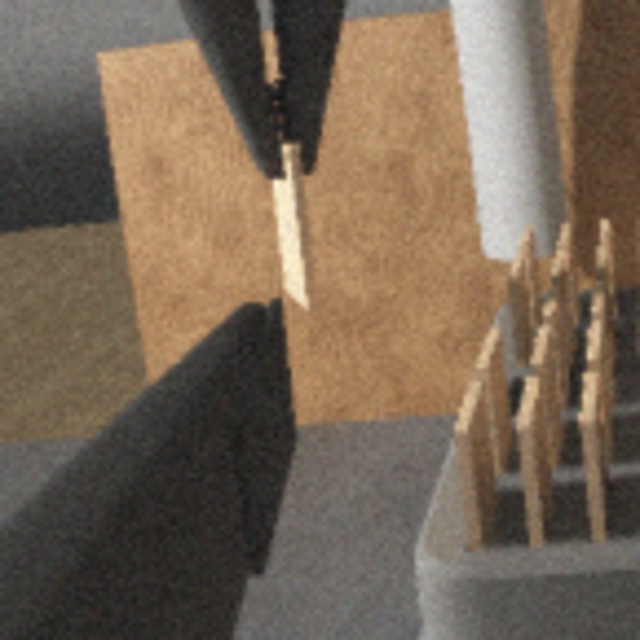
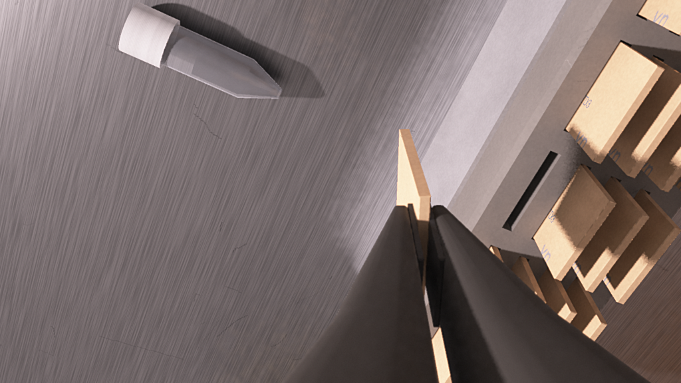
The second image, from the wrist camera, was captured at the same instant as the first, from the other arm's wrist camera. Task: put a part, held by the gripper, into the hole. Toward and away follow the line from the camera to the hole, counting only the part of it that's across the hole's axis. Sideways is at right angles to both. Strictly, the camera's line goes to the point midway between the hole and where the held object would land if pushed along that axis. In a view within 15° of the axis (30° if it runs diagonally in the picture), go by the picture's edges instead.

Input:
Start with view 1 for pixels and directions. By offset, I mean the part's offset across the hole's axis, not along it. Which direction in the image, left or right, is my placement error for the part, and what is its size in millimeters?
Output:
Left, 39 mm

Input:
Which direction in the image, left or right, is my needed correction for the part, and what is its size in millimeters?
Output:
Right, 39 mm

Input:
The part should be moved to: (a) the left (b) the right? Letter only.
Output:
b

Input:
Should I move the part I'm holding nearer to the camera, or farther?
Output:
I should move it nearer.

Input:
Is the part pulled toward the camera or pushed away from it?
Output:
pushed

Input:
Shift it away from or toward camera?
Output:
Toward
